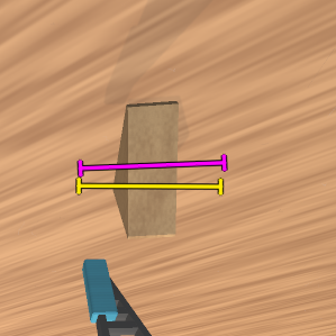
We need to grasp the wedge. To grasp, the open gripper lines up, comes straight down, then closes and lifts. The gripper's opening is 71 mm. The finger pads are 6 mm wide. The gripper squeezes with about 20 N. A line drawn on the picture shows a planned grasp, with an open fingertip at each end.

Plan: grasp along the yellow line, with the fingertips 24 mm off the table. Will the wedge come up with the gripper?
Yes
